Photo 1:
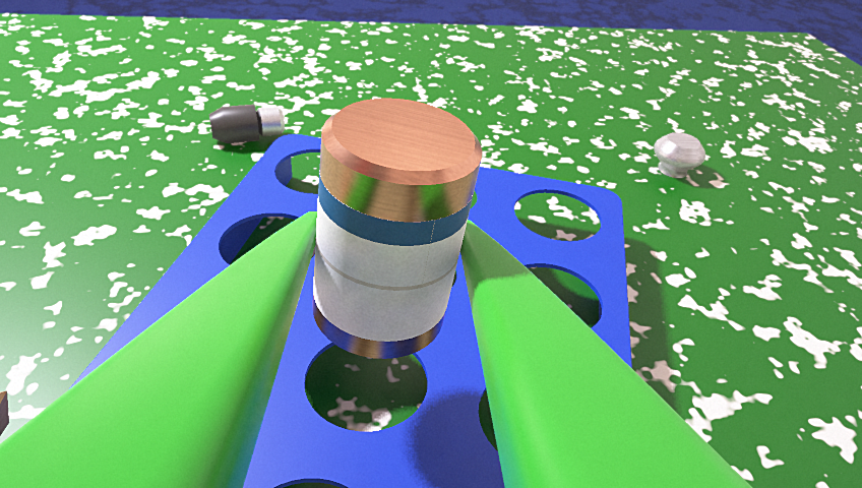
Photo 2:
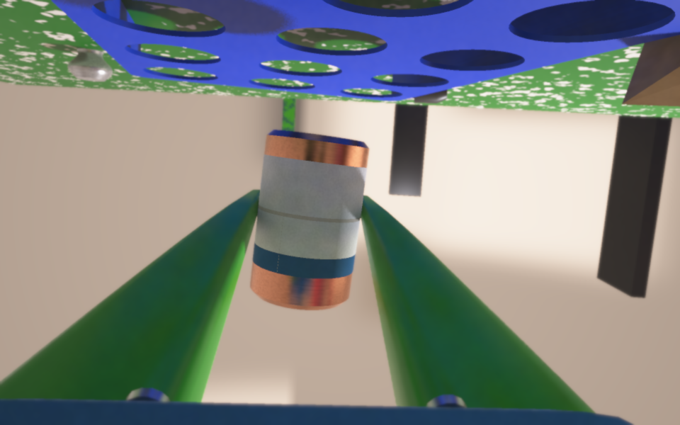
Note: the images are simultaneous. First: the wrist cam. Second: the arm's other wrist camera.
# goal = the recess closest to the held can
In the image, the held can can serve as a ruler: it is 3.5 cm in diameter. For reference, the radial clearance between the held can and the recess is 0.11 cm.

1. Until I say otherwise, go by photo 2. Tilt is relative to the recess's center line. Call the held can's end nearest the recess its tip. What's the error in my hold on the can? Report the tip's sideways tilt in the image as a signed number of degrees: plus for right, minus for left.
4°

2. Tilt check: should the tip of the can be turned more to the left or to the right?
left

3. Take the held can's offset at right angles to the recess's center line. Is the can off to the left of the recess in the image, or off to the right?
It's off to the left.

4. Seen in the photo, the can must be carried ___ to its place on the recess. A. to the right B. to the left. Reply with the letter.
A

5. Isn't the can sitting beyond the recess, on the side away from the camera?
No

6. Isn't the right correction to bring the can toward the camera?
No

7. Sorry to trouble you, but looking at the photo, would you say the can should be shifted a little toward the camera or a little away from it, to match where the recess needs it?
away
